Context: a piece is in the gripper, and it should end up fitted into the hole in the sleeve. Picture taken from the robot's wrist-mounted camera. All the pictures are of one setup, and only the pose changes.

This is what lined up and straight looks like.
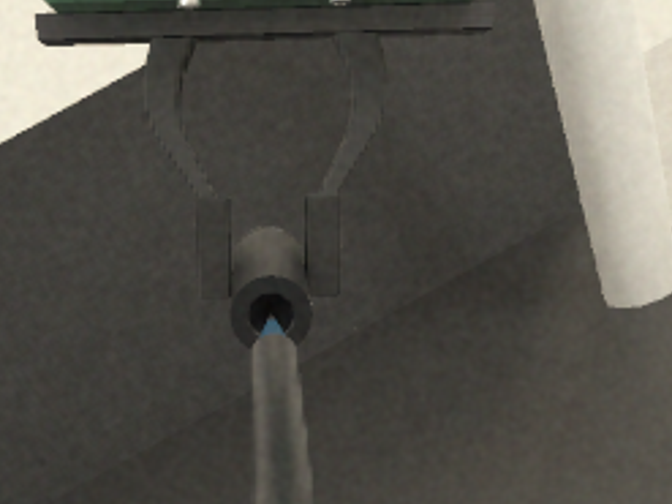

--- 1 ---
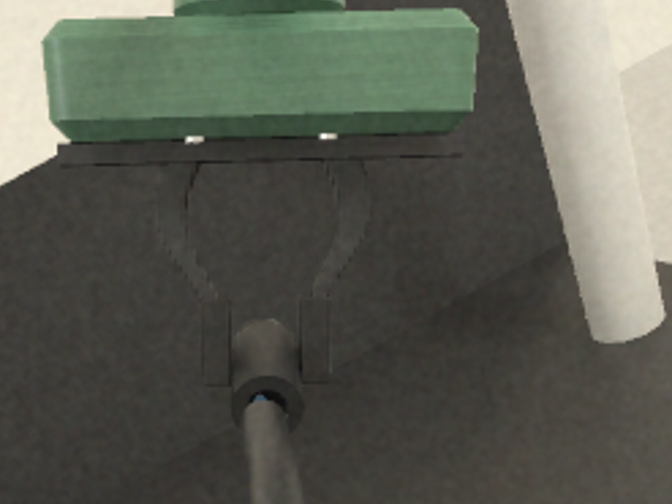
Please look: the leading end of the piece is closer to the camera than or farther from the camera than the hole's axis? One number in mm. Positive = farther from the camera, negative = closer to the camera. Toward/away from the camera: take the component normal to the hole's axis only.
-9.8
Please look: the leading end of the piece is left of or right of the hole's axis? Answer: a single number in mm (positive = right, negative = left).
-2.1
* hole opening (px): (267, 409)
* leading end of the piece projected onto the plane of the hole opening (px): (258, 376)

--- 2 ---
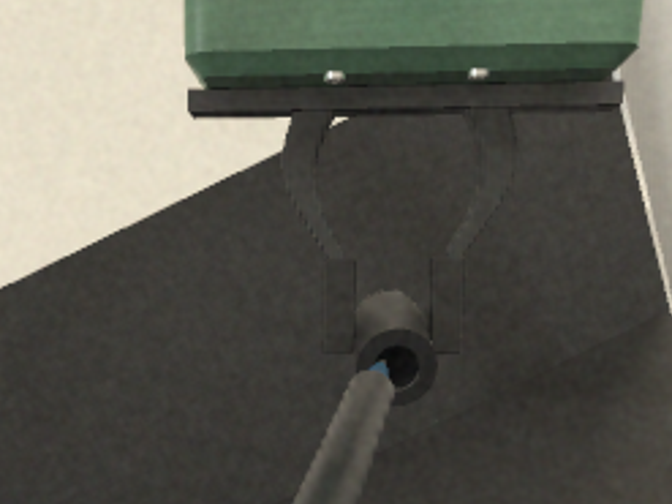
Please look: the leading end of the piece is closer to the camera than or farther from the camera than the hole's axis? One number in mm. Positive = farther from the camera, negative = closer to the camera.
-3.1
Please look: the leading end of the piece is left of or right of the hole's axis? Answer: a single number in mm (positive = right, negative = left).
-2.8
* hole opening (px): (396, 368)
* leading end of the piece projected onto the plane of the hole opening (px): (383, 359)

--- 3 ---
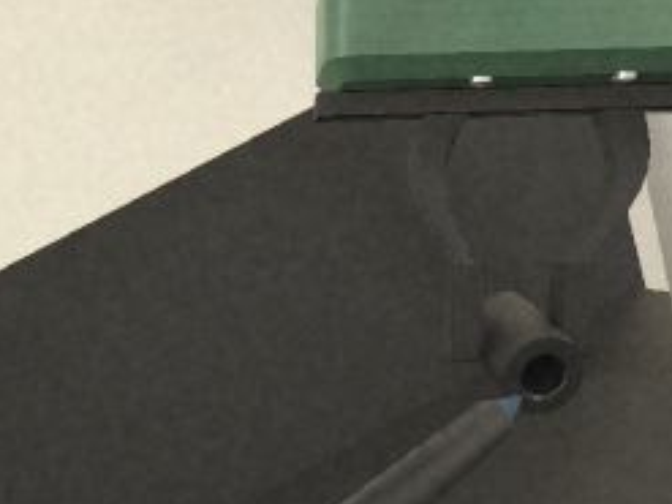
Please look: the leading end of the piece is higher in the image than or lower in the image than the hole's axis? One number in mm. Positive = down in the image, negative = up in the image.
0.7
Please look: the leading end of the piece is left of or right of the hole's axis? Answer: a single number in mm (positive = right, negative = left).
-8.7
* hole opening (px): (543, 376)
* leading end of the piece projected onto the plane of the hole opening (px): (508, 379)
